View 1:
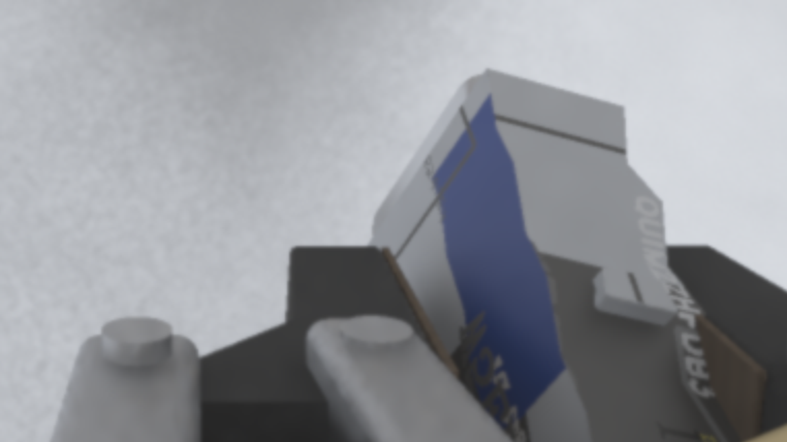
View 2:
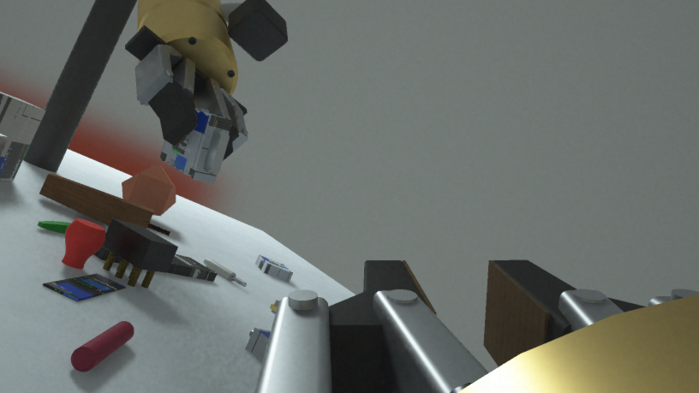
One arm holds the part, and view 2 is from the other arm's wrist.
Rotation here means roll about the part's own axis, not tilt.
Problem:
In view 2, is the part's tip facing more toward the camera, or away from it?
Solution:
Toward
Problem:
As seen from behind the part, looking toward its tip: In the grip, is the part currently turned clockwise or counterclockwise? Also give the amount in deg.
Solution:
Clockwise, 19°
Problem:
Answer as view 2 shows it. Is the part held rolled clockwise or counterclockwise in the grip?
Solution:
Counterclockwise
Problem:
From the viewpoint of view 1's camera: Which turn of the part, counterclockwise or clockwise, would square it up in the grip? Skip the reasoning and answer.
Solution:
Counterclockwise
